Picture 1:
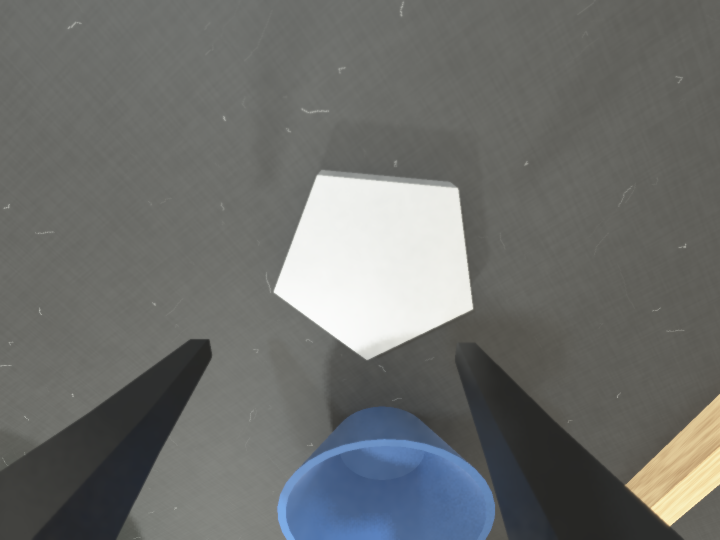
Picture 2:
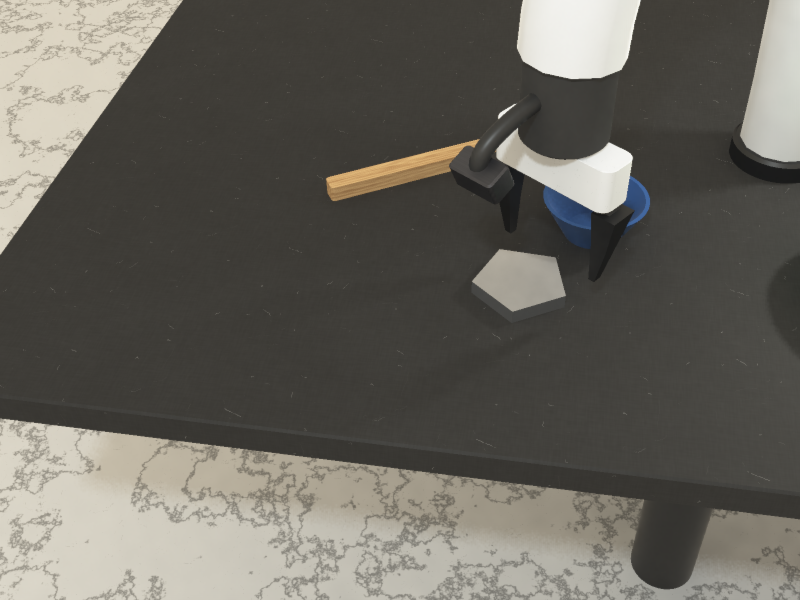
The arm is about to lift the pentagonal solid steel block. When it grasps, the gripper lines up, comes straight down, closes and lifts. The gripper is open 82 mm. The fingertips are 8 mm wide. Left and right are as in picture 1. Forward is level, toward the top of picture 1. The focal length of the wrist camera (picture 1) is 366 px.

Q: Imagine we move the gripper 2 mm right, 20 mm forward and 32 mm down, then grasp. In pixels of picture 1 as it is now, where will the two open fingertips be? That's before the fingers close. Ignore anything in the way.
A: [238, 257] and [446, 259]

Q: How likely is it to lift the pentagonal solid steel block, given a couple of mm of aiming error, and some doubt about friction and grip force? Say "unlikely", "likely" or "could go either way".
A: unlikely
